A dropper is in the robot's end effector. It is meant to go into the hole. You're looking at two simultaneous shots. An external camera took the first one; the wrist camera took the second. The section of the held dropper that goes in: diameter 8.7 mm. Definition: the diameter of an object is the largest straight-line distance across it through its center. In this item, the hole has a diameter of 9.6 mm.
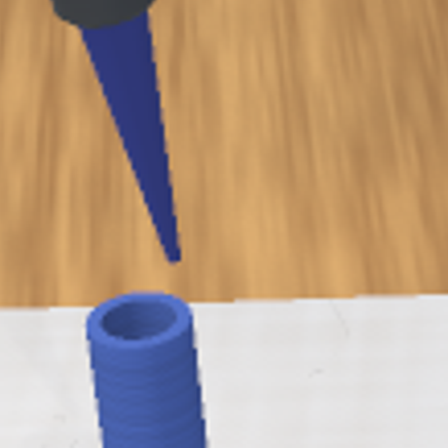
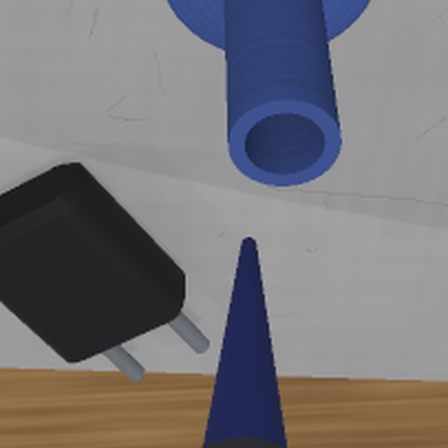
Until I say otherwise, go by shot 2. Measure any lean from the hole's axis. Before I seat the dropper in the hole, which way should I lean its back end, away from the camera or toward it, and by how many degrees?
Away from the camera, by 6 degrees.
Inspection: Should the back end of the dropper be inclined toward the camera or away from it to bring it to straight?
The back end should be inclined 6° away from the camera.
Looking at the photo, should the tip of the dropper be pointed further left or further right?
It should be pointed further left.
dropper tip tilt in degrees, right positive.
2
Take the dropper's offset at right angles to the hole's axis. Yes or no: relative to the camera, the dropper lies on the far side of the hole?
Yes
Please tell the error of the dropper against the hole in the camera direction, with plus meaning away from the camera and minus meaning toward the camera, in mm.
+6 mm
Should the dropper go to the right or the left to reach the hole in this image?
The right
